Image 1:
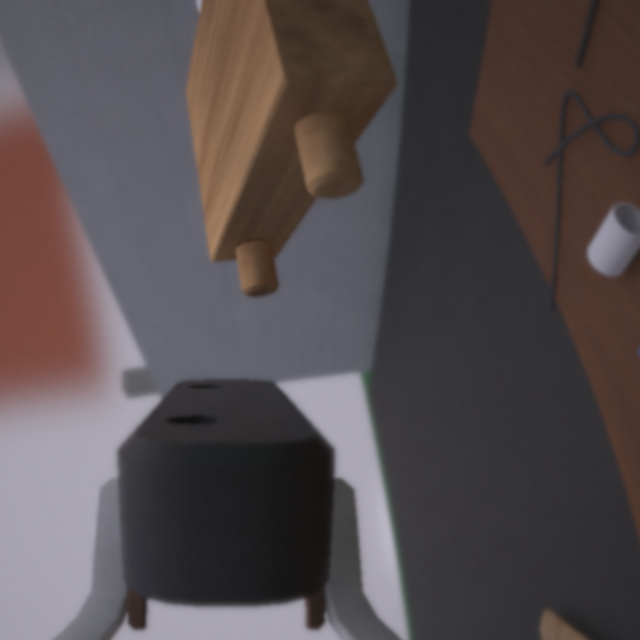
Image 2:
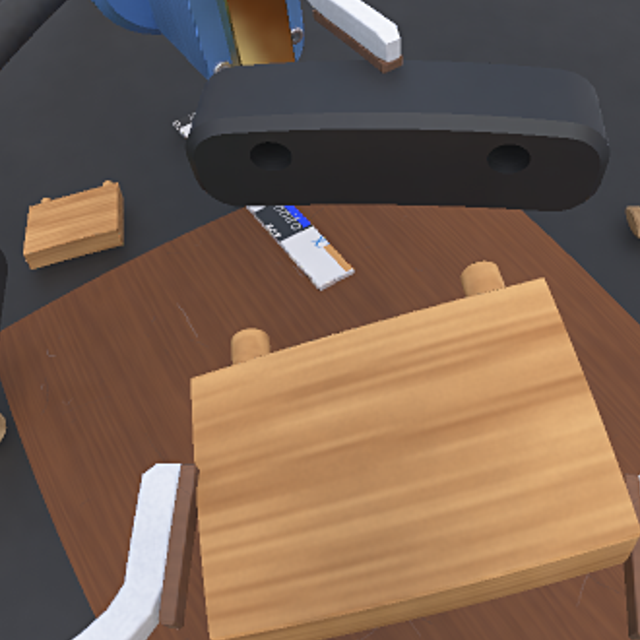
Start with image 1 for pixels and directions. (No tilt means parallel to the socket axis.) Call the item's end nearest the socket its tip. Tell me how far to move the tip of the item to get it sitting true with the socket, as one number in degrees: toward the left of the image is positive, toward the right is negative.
8.4°
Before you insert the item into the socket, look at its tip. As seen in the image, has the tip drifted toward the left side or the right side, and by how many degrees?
The right side, 8.4 degrees
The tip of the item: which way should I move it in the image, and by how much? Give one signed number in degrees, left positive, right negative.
8.4°
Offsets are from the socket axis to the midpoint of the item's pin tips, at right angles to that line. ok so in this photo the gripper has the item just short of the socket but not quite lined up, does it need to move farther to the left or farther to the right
farther to the left
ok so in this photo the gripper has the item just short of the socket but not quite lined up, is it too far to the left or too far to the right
too far to the right
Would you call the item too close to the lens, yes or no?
Yes
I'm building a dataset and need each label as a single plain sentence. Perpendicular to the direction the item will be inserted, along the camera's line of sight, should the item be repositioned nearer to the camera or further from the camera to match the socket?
It should be repositioned further from the camera.
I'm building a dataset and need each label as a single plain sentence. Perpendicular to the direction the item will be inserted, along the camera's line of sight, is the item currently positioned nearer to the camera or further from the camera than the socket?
It is positioned nearer to the camera.
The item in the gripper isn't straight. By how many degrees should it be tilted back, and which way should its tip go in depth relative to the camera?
12.7°, tip away from the camera
